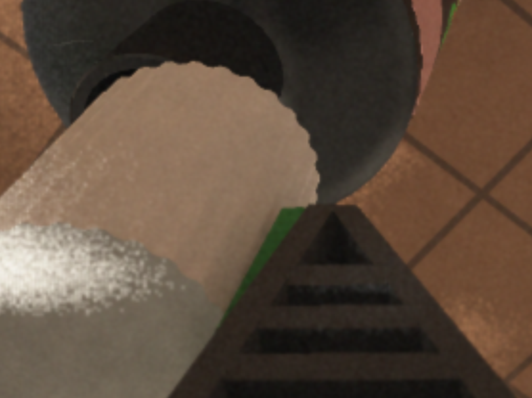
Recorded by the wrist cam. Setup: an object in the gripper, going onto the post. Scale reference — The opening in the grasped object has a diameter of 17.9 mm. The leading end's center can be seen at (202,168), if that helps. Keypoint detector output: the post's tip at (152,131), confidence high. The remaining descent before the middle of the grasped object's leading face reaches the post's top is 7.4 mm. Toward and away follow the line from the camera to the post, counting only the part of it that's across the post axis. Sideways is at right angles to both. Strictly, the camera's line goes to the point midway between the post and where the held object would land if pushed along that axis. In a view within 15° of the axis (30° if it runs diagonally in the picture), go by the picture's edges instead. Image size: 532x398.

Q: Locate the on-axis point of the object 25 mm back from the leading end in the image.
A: (97,328)

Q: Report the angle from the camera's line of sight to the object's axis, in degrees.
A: 33°

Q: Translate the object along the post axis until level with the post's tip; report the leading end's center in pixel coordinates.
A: (228,133)

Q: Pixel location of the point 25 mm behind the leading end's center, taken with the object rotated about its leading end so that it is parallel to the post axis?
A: (78,330)

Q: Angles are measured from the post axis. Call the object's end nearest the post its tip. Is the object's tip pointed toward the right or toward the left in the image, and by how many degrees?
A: Toward the left, 2°

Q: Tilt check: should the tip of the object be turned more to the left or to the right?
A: right

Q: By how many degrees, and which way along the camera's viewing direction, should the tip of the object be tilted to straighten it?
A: 3° toward the camera
